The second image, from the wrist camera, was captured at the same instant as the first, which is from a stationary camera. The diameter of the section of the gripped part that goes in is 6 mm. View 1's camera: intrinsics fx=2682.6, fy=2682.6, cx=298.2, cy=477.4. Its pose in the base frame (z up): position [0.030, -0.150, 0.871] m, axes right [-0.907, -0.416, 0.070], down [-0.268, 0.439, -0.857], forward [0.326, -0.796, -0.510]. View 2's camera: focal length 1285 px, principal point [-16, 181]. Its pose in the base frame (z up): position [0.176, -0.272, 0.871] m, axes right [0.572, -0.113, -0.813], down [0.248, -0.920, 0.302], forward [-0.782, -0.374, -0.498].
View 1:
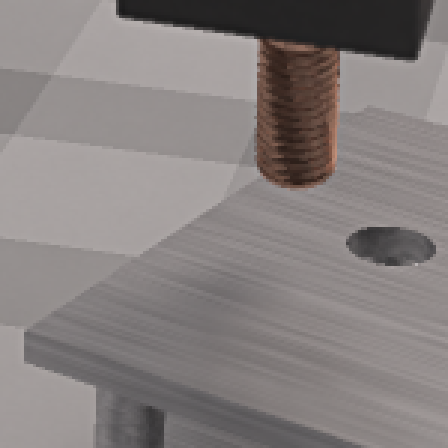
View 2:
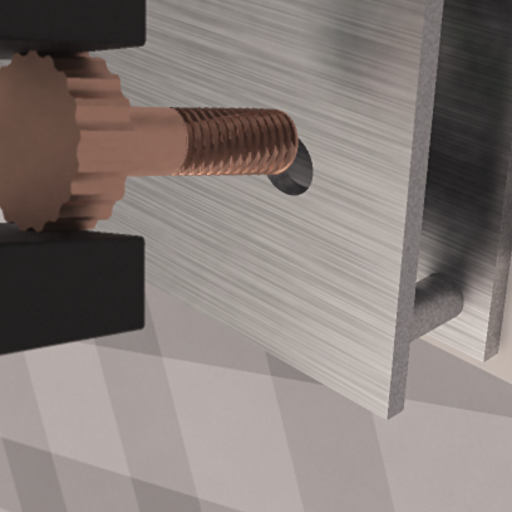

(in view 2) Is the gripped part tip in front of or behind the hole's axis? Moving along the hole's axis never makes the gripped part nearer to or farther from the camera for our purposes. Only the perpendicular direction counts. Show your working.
View 2: tip at [276, 141], hole at [286, 162]
View 1: tip at [296, 165], hole at [391, 245]
Let g be the gap along the axis, d the offset away from view 2's camera, and s the offset downward in view 2
s ≈ -2.2 mm
In view 2 it looks 0.1 mm out along the axis: 0.74 g + 0.68 d + 0.01 s = 0.1
In view 1 it looks -7.5 mm across the axis (right is positive): 0.99 d - 0.17 s = -7.5
Solving: g = 7.5 mm, d = -8.0 mm
So: in front

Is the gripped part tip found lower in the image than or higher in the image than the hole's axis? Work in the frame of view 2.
higher

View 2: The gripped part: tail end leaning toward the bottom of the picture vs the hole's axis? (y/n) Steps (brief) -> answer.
Tip at [276, 141]
20 mm back along its center line: [95, 141]
If it were straight, that would be at [105, 211]
The difference has a component of 68.2 px toward the top of the picture
At about 12.25 px/mm, that's 68.2 / 12.25 = 5.6 mm
Its tail end leans asin(5.6 / 20) = 16° that way, so its tip points toward the bottom of the picture
So: no
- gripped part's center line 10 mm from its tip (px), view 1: [299, 55]
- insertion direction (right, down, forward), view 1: [-0.07, 0.86, 0.51]
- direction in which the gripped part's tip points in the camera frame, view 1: [-0.02, 0.68, 0.73]
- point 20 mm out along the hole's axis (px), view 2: [132, 228]
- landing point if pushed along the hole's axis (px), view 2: [332, 118]
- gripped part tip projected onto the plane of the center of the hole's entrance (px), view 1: [289, 256]

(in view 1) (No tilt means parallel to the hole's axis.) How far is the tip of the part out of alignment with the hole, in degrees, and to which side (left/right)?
2 degrees, right

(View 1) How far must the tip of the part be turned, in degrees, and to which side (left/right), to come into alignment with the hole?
2 degrees, left
